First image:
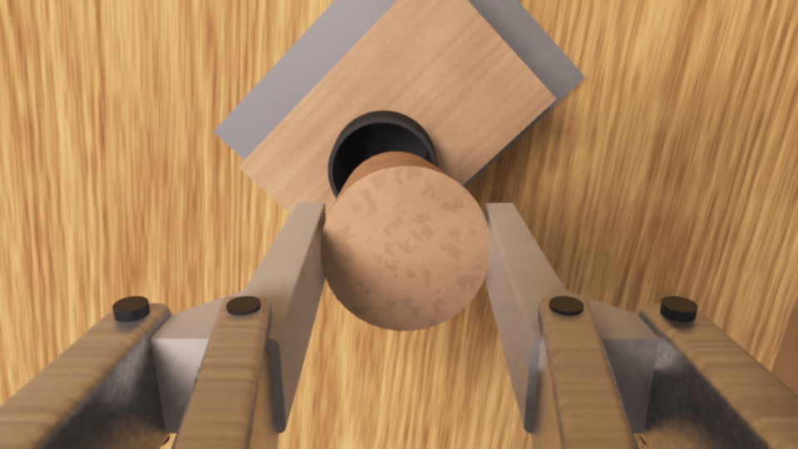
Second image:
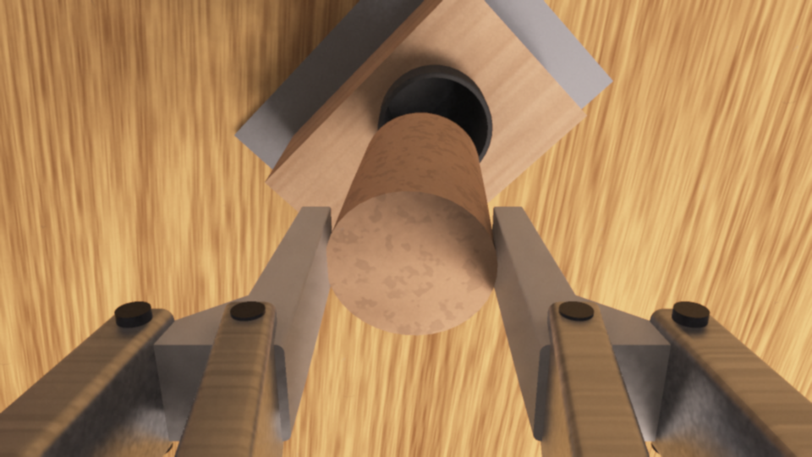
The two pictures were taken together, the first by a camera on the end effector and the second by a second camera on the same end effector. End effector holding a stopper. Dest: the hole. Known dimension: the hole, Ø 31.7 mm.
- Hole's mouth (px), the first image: (382, 172)
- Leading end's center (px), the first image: (395, 206)
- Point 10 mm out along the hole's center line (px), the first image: (381, 181)
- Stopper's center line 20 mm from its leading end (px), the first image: (399, 222)
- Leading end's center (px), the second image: (421, 167)
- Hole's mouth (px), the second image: (435, 130)
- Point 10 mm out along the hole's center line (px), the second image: (436, 139)
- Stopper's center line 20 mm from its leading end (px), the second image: (417, 205)
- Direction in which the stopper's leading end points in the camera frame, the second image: [0.06, -0.50, 0.86]
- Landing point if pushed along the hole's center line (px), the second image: (420, 131)
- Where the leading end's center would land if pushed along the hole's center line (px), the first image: (397, 172)

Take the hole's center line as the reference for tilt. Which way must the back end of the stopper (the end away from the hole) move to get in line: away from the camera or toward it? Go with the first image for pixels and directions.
Away from the camera

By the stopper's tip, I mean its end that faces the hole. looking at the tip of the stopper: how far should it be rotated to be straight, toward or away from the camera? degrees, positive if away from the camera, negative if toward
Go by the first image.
-7°

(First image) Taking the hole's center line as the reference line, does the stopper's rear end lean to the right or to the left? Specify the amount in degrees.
Right, 3°

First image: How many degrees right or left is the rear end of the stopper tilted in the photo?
3° right.

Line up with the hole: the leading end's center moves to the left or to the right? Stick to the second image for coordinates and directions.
Right

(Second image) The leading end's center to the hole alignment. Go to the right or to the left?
Right

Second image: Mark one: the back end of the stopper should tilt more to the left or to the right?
right

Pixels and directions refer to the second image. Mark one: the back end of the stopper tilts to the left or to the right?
left
